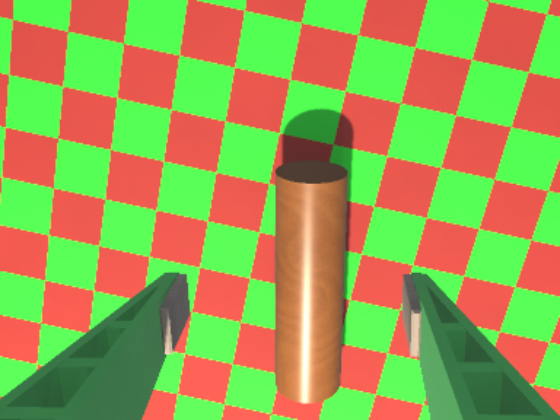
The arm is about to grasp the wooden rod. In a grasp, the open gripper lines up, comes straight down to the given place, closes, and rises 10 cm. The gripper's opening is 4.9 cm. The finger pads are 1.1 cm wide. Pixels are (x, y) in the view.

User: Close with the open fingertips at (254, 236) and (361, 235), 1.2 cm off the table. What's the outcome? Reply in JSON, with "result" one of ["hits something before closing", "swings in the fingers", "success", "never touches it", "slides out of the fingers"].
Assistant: {"result": "success"}
